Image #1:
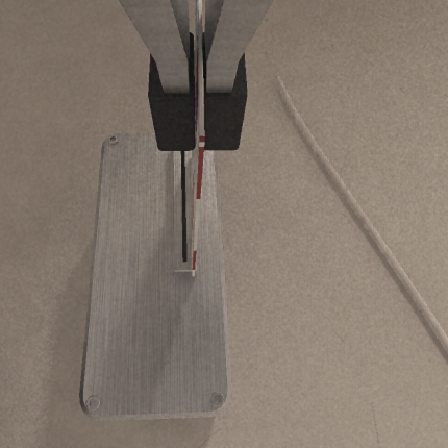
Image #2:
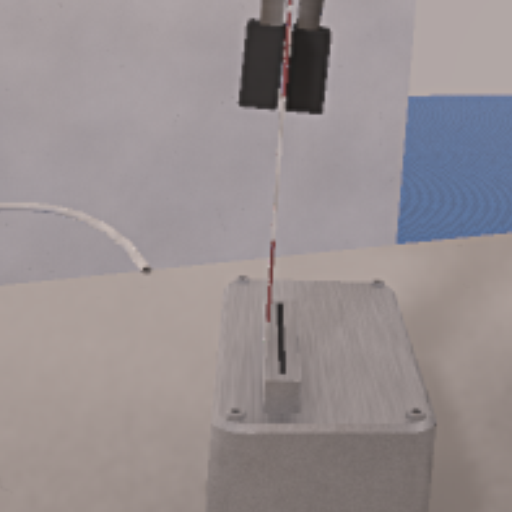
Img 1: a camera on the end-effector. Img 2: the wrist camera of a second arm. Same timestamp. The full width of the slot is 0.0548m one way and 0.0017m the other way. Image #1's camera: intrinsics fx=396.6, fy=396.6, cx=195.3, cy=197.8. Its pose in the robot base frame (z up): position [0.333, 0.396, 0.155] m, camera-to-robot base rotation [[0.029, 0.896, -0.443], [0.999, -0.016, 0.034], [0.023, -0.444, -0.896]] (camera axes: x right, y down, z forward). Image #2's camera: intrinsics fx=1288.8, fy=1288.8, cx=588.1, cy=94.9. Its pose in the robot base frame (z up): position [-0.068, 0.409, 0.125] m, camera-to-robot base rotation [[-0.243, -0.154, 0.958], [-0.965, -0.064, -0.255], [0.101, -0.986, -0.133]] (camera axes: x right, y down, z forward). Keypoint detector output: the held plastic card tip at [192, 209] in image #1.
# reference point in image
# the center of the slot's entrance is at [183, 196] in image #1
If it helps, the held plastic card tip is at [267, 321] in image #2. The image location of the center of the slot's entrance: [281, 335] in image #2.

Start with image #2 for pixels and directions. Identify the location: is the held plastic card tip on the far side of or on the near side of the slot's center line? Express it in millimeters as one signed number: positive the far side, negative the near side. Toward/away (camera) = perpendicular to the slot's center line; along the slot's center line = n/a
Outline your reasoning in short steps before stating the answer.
Image #2: bottom at [267, 321], slot at [281, 335]
Image #1: bottom at [192, 209], slot at [183, 196]
Let g be the gap along the axis, d the offset away from image #2's camera, and s the offset to the right in image #2
s ≈ -3.8 mm
In image #2 it looks 3.6 mm out along the axis: 0.95 g + 0.33 d = 3.6
In image #1 it looks -5.1 mm out along the axis: 0.45 g - 0.89 d + 0.02 s = -5.1
Solving: g = 1.6 mm, d = 6.4 mm
Answer: 6.4

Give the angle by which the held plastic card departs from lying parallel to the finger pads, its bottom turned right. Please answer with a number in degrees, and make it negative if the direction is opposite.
2

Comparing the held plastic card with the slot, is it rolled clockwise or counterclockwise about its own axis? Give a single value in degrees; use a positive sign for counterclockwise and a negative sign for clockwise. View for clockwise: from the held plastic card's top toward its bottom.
-1

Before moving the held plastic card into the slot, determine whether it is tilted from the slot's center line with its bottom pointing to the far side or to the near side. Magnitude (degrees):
0°

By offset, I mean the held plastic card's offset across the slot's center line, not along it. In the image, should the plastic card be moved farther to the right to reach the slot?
Yes

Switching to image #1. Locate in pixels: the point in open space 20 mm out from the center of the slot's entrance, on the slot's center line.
[183, 171]

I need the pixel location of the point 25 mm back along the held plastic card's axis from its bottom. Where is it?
[194, 178]

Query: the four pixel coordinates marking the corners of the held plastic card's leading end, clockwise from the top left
[191, 154], [193, 154], [194, 272], [191, 272]

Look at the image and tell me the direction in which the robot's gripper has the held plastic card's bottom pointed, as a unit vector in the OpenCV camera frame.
[-0.02, 0.44, 0.90]

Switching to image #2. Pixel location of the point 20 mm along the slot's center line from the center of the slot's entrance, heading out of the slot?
[286, 260]

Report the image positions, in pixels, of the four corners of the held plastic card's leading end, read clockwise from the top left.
[267, 292], [270, 292], [267, 355], [263, 355]

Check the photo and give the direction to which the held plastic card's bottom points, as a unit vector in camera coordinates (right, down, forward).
[-0.10, 0.99, 0.13]

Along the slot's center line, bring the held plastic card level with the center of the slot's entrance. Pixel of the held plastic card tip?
[266, 327]

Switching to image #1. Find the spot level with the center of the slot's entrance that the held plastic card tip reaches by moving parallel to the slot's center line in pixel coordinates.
[192, 210]
